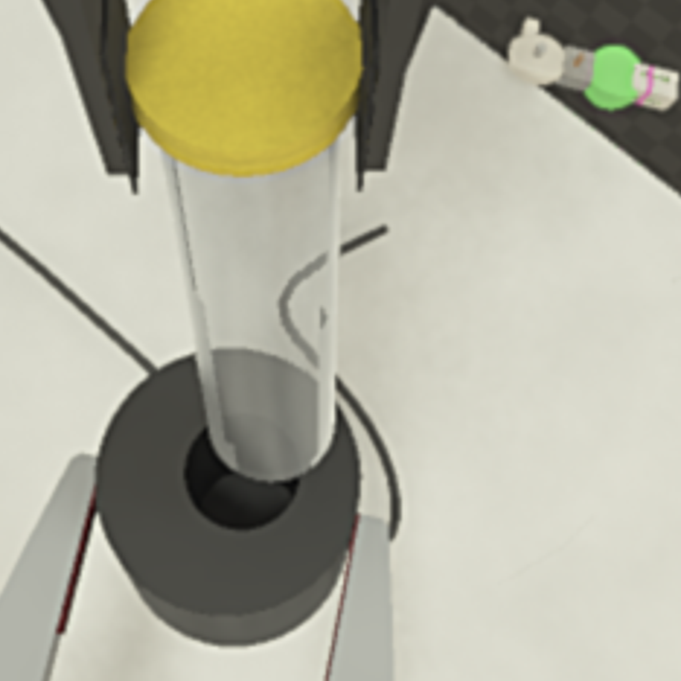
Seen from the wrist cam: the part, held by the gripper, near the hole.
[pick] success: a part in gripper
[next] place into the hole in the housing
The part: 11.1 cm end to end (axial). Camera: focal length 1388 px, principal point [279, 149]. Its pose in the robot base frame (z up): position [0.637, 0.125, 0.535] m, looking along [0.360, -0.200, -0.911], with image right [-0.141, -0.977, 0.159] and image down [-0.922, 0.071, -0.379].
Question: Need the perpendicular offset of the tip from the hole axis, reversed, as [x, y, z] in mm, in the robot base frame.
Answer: [-1.4, 6.2, -0.8]
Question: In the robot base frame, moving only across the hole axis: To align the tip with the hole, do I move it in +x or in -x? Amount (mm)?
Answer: -x, 1.4 mm
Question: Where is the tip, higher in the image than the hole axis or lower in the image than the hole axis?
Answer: higher
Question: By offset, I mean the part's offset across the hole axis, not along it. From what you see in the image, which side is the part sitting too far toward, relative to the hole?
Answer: The right
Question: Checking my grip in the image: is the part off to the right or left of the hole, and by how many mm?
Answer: Right, 6.0 mm
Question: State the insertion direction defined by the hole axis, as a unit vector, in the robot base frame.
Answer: [-0.08, -0.15, -0.99]
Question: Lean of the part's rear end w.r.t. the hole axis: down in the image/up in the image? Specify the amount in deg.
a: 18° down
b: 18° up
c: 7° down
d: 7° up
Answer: d
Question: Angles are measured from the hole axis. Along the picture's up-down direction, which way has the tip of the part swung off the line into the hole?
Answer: Downward
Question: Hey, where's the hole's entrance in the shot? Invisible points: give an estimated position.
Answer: [242, 471]
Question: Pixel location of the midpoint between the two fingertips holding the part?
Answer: [247, 135]
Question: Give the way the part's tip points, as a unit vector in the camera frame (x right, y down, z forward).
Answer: [0.02, 0.54, 0.84]
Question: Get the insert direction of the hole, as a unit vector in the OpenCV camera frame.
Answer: [0.00, 0.44, 0.90]
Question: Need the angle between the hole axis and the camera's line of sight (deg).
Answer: 13°
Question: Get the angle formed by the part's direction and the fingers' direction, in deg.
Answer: 7°
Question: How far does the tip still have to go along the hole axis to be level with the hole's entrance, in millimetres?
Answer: Unclear when looking along the axis: probably 24 to 53 mm. A look from the side would settle it.
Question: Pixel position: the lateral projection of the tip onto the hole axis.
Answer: [238, 435]
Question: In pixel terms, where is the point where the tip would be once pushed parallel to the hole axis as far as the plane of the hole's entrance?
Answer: [272, 459]
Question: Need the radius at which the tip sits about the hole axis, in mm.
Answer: 6.4 mm
